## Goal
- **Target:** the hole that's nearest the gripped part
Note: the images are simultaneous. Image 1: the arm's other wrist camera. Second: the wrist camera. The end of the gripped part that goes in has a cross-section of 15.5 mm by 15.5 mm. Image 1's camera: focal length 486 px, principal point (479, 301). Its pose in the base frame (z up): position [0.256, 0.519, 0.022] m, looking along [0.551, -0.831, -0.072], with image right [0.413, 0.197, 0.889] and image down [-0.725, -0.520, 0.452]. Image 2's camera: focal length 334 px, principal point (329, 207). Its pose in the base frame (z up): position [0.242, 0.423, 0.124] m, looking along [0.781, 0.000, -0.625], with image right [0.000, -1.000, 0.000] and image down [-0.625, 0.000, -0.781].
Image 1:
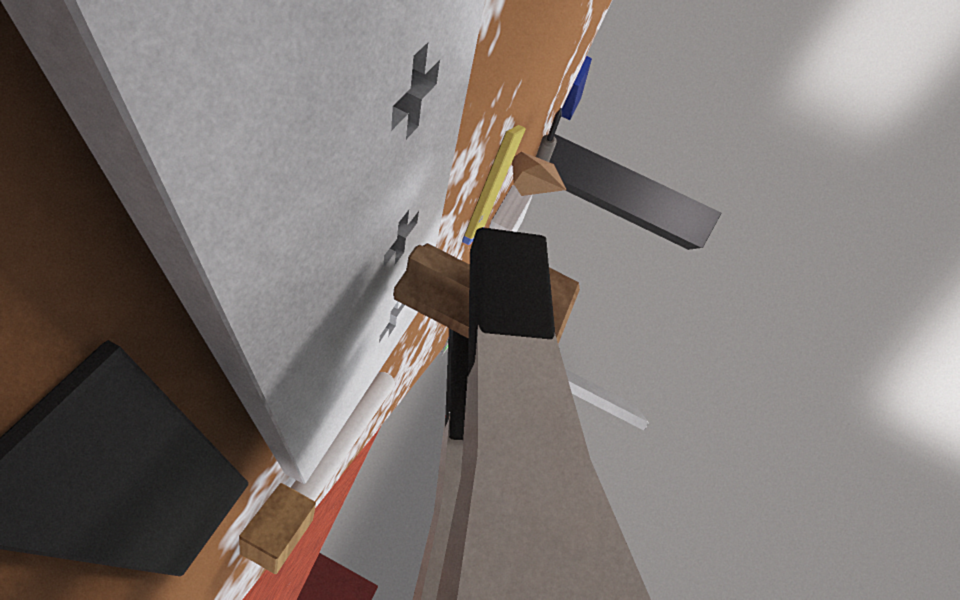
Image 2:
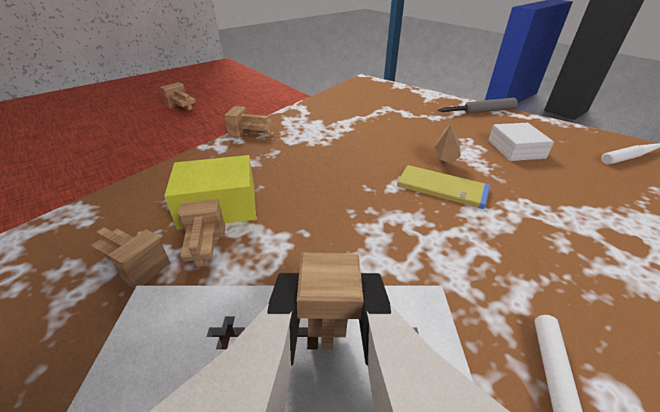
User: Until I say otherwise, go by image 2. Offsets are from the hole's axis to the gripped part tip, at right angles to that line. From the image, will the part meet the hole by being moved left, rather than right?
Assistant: Yes
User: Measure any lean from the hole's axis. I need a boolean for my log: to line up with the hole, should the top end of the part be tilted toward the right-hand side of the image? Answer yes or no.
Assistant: no
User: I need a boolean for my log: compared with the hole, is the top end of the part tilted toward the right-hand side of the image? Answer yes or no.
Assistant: yes
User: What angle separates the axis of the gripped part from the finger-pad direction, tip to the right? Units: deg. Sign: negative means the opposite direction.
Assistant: -2
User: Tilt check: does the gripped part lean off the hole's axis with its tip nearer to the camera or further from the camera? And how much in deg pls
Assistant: nearer, 1 degree
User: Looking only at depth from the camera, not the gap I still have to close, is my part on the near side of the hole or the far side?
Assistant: It's on the near side.
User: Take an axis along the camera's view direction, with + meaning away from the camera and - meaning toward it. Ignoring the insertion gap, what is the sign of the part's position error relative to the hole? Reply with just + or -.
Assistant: -
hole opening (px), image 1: (401, 238)
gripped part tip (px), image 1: (408, 269)
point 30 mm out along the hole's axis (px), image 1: (519, 297)
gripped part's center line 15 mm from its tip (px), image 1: (465, 298)
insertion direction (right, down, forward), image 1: [-0.89, -0.45, 0.07]
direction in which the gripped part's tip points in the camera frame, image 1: [-0.89, -0.46, 0.03]
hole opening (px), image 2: (313, 332)
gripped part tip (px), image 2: (326, 333)
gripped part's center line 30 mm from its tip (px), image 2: (329, 287)
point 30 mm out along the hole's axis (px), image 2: (310, 288)
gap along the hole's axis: 4 mm
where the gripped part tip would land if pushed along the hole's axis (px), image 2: (327, 338)
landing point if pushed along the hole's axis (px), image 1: (394, 262)
